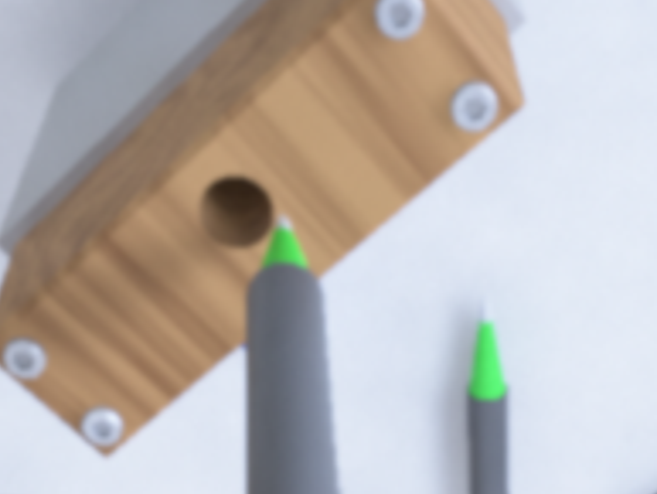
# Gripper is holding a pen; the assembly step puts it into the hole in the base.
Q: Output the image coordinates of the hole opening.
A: (236, 212)
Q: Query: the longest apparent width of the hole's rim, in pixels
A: 78
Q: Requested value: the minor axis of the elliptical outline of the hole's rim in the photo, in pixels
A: 72
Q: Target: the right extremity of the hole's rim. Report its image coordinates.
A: (274, 218)
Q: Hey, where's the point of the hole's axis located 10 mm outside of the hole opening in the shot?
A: (233, 242)
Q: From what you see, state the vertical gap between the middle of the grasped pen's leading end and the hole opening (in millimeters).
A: 2
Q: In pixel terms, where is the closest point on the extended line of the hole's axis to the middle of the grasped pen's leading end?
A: (236, 218)
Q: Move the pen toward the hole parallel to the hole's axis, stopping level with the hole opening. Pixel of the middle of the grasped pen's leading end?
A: (282, 213)
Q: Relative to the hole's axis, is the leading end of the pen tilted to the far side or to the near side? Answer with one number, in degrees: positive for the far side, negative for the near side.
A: 0
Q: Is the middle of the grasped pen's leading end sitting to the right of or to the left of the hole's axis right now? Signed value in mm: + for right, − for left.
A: 7
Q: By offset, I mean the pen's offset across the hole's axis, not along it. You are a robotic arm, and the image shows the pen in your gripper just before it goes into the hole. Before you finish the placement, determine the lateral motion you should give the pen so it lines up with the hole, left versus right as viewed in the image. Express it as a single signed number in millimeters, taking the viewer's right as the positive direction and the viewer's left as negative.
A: -7 mm
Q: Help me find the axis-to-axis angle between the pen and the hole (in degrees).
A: 3
